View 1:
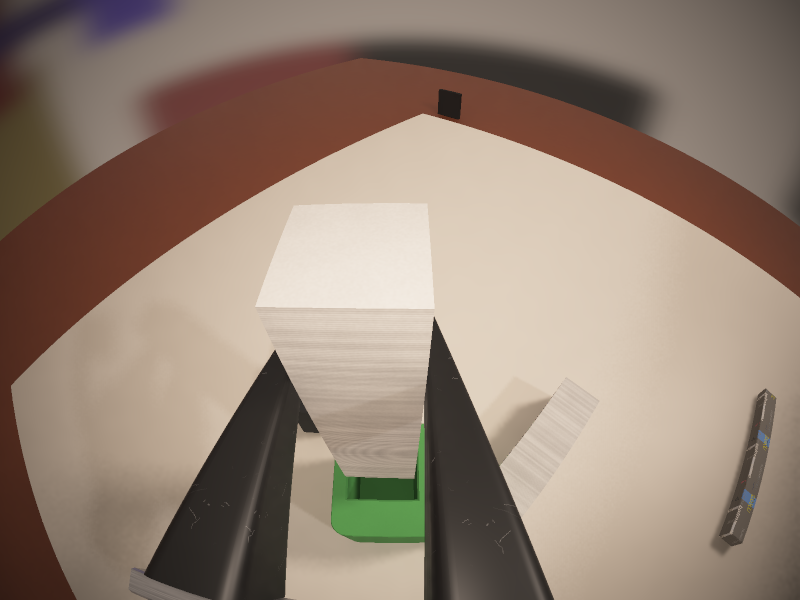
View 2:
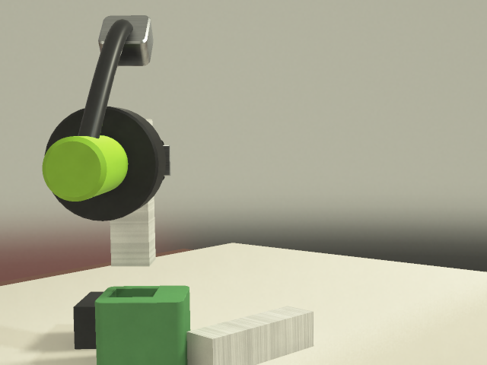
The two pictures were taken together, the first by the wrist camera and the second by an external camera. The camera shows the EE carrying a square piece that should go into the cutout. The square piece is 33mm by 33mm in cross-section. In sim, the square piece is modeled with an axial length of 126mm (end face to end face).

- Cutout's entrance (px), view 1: (382, 466)
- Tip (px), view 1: (380, 446)
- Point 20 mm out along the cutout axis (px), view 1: (380, 456)
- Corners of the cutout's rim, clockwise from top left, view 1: (350, 435), (416, 435), (417, 499), (346, 498)
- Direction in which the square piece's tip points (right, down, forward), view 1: [0.01, 0.66, 0.75]
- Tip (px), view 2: (134, 263)
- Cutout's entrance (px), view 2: (133, 292)
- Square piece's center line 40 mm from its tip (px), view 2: (132, 217)
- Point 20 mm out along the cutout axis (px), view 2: (133, 269)
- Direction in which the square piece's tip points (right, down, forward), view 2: [0.02, 1.00, 0.07]
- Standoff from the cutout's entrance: 25 mm
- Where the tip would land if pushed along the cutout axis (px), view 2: (134, 291)
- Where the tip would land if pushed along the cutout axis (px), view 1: (383, 459)

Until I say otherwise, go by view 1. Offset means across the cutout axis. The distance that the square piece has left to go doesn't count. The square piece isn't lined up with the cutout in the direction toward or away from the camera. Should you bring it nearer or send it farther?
Nearer

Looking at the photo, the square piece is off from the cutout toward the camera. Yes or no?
No

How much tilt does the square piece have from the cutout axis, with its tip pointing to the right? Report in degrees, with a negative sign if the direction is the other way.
0
